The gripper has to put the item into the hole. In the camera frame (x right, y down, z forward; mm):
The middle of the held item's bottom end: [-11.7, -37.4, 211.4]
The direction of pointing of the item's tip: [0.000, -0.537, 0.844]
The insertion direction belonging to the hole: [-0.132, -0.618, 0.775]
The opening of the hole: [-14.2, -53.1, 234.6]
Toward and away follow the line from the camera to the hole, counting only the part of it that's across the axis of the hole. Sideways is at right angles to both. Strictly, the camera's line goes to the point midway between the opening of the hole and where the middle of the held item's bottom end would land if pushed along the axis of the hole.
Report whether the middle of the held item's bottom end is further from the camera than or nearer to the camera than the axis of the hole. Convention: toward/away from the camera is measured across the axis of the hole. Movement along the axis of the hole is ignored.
nearer
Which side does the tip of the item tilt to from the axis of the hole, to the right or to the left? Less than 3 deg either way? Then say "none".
right
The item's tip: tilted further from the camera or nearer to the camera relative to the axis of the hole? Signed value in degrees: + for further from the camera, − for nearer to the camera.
+7
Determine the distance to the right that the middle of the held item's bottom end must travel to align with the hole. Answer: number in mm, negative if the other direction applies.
+0.9
